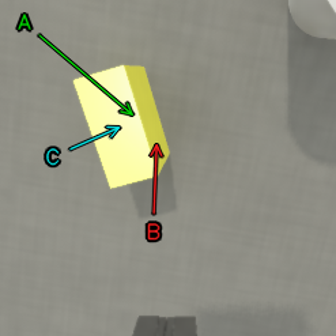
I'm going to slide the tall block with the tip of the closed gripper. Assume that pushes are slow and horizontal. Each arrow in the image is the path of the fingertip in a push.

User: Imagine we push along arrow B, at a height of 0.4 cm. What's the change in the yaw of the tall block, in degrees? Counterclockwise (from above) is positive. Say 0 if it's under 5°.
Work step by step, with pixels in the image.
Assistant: The push goes from (153, 213) to (156, 145).
In the image, it goes mostly up.
The center of mass is at (128, 122). Projected to the push's height, it's at (137, 117).
The push's line passes right of the center of mass.
Pushing up, right of the center of mass, turns it counterclockwise.
Answer: 8
